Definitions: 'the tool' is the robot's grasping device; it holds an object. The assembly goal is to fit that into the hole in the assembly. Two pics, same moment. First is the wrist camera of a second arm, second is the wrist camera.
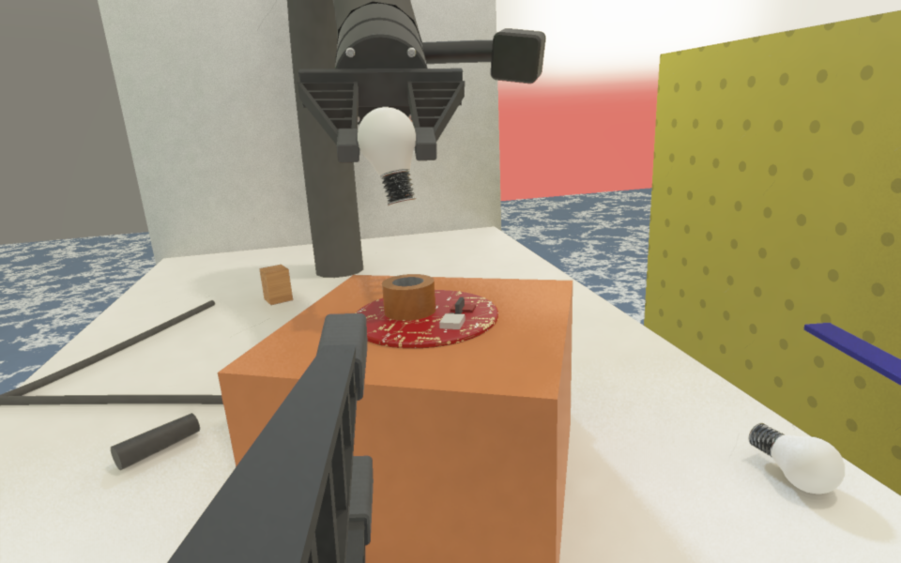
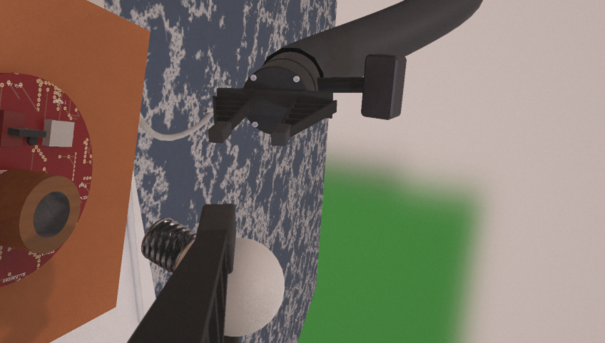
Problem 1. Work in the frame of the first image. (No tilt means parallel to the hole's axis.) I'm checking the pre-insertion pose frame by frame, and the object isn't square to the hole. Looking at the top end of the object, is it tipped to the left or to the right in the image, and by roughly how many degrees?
To the left, about 9°
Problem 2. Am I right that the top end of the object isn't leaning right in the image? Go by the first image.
Yes
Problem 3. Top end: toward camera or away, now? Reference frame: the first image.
away
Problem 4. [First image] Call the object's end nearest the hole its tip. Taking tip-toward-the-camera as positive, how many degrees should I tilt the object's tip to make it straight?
-15 degrees
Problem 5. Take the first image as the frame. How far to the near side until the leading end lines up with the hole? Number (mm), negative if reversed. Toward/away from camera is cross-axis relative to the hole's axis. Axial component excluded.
0
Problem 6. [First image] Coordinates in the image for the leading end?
[402, 203]
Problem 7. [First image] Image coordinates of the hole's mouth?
[408, 281]
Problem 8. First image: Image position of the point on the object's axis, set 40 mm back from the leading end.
[381, 116]
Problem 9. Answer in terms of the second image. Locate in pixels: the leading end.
[157, 237]
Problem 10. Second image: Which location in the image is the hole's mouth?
[52, 214]
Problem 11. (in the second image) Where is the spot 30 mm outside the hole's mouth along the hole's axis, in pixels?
[135, 232]
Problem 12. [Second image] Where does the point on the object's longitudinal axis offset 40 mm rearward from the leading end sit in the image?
[265, 303]
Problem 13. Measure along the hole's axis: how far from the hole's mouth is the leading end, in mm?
38 mm
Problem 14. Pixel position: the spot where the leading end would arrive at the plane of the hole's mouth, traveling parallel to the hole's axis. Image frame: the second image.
[52, 214]
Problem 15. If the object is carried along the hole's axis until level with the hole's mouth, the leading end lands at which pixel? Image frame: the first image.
[408, 281]
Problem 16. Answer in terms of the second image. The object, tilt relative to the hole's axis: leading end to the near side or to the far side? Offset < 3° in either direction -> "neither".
Far side
